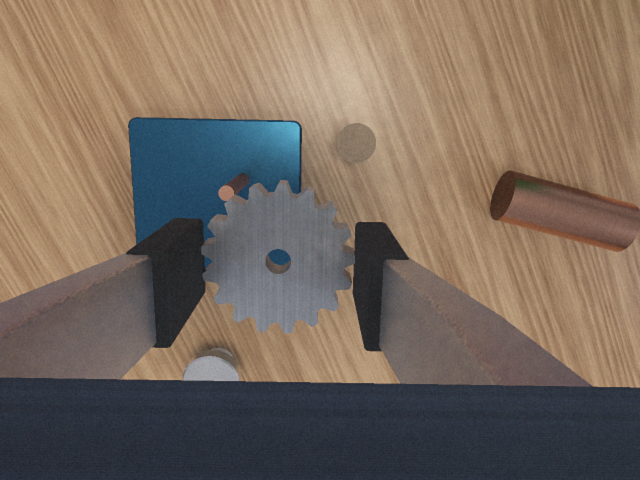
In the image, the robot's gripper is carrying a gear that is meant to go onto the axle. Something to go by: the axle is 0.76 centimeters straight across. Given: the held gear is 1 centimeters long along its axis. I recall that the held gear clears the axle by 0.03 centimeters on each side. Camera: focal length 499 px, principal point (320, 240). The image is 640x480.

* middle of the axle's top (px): (226, 193)
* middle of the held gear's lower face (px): (280, 253)
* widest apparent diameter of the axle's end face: 16 px
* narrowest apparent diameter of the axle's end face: 15 px
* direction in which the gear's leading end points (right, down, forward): [-0.01, -0.24, 0.97]
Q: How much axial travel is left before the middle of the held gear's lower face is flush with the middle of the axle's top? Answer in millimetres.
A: Can't tell exactly from nearly end-on: probably 64 to 90 mm. A look from the side would help.
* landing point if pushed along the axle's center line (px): (291, 211)
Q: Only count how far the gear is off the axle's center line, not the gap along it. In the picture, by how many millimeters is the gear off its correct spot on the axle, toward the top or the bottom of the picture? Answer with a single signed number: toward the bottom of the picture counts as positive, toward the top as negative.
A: +9 mm
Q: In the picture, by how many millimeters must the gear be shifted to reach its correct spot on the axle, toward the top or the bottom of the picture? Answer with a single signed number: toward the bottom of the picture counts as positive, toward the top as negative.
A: -9 mm
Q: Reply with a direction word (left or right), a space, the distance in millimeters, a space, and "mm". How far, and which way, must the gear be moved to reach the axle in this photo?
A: left 31 mm
